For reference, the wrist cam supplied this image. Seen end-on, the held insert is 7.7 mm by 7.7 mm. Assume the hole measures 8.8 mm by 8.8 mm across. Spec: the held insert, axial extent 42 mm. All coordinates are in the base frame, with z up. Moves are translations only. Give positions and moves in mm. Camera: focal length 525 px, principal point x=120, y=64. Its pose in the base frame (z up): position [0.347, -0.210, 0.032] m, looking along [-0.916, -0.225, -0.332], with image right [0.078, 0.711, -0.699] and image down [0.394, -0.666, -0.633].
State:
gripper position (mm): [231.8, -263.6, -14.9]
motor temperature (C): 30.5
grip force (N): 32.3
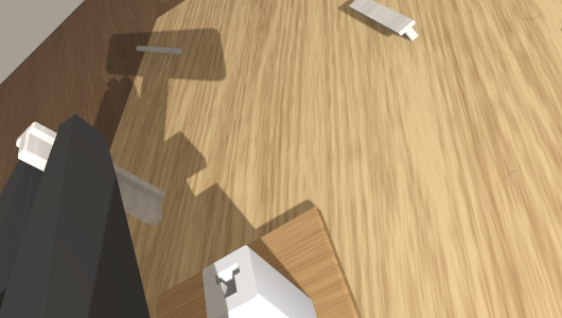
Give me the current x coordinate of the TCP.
231.8
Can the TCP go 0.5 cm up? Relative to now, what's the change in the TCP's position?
[0.0, 0.0, 5.0]
